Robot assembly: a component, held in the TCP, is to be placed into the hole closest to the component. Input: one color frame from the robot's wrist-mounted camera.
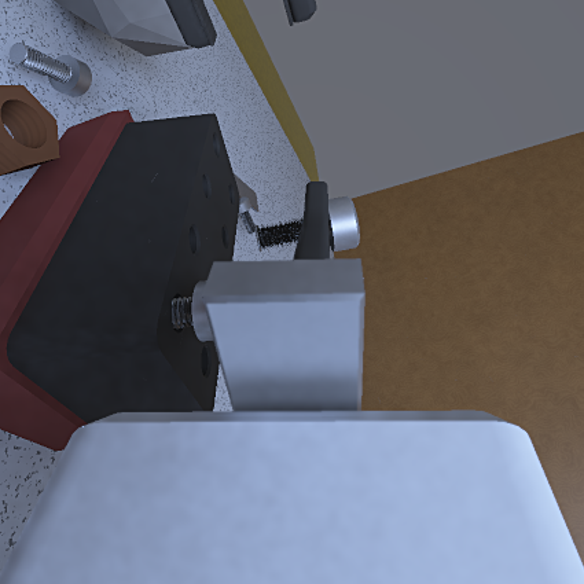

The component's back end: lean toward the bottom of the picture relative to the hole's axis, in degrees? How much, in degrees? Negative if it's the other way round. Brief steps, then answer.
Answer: Leading end at (257, 238)
30 mm back along its center line: (340, 223)
If it were straight, that would be at (341, 229)
The difference has a component of 6.1 px toward the top of the picture
At about 2.81 px/mm, that's 6.1 / 2.81 = 2.2 mm
Its back end leans asin(2.2 / 30) = 4° that way, so its leading end points toward the bottom of the picture
Final answer: -4

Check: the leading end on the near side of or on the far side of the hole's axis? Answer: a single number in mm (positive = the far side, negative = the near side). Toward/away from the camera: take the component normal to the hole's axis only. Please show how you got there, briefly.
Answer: Leading end at (257, 238), hole at (194, 239)
Gap along the axis ≈ 25.7 mm
Pushed straight in, it lands at (185, 245)
Its miss has a component of 9.5 px to the near side
Scale that way ≈ 0.93 px/mm
Offset = 9.5 / 0.93 = 10.2 mm
Final answer: -10.2

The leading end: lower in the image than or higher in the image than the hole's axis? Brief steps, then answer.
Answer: Leading end at (257, 238), hole at (194, 239)
Gap along the axis ≈ 25.7 mm
Pushed straight in, it lands at (185, 245)
Its miss has a component of 5.0 px toward the bottom of the picture
Scale that way ≈ 2.71 px/mm
Offset = 5.0 / 2.71 = 1.8 mm
Final answer: Lower
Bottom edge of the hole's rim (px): (196, 253)
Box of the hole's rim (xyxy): [190, 226, 199, 253]
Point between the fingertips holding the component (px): (318, 215)
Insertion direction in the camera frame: [-0.99, 0.10, 0.03]
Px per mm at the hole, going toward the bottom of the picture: 2.6
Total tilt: 8 deg
